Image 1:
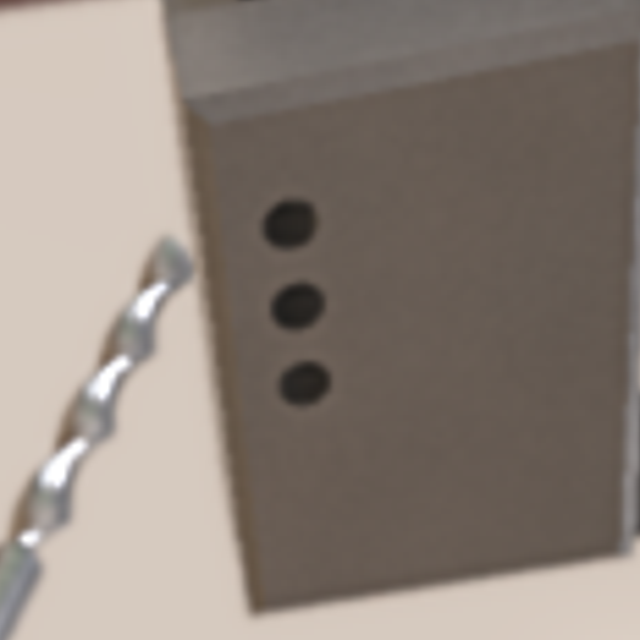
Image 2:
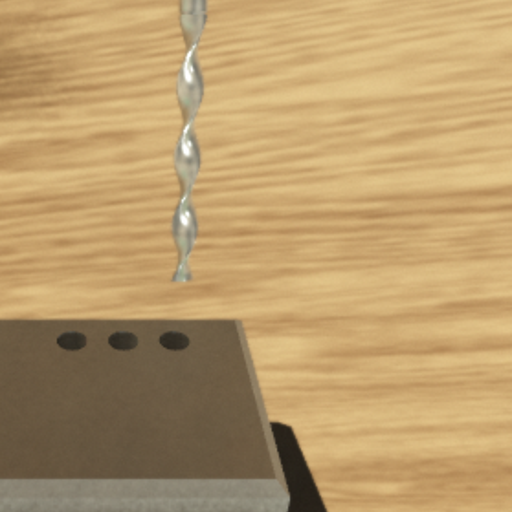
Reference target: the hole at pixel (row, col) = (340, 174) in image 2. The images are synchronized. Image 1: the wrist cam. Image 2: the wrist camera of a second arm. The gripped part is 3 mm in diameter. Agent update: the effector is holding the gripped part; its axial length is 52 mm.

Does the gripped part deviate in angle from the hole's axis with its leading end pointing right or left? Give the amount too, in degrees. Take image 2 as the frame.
Right, 4 degrees
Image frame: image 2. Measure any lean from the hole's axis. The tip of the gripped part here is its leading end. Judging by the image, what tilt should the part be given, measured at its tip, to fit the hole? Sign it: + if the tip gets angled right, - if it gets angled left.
-4°
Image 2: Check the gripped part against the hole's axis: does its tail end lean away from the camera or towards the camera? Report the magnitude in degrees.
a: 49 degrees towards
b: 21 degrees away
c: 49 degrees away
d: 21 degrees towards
b
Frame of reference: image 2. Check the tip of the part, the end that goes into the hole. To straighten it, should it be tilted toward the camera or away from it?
Away from it
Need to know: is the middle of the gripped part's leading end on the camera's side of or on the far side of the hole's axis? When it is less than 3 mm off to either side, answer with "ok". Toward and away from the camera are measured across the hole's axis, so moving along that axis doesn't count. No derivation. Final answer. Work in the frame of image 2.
Far side
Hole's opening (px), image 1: (290, 224)
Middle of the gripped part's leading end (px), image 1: (177, 255)
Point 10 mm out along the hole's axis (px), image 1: (315, 311)
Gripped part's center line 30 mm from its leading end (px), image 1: (6, 584)
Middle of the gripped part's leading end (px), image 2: (182, 280)
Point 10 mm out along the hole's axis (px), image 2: (182, 265)
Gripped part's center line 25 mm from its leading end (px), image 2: (191, 49)
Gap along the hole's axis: 3.4 mm
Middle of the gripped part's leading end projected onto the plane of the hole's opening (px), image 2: (179, 303)
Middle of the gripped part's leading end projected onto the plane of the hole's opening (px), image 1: (171, 226)
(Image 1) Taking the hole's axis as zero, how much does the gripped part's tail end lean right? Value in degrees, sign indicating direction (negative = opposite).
-21
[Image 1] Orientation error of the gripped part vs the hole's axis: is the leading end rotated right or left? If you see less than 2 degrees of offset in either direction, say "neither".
Right
